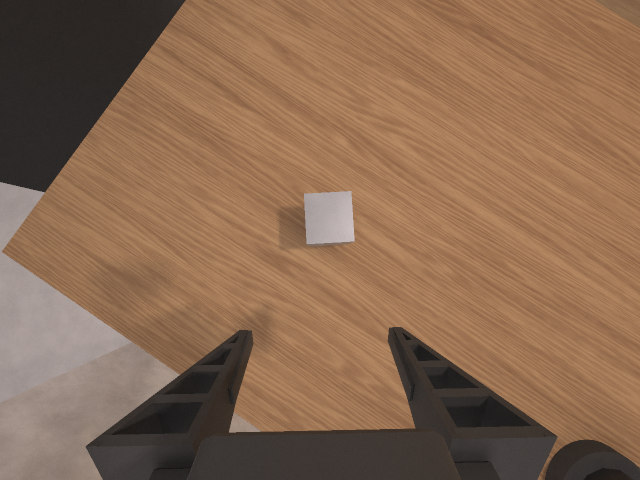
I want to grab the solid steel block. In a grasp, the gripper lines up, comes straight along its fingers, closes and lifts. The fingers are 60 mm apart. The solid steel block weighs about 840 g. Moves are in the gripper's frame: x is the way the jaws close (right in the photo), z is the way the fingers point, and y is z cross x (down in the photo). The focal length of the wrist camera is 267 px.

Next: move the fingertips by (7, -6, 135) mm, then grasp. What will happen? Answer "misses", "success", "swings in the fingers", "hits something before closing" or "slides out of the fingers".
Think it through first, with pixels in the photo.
Open fingertips: (293, 226) and (359, 225)
Their height above the table: 45 mm
Way in: clear.
The fingers overlap it by 19 mm from their tips.
Width at the pads: 40 mm
Once gripped, the pads press on it head-on.
Weight: about 840 g
Center of mass: (327, 222)
The pads can hold that.
Answer: success
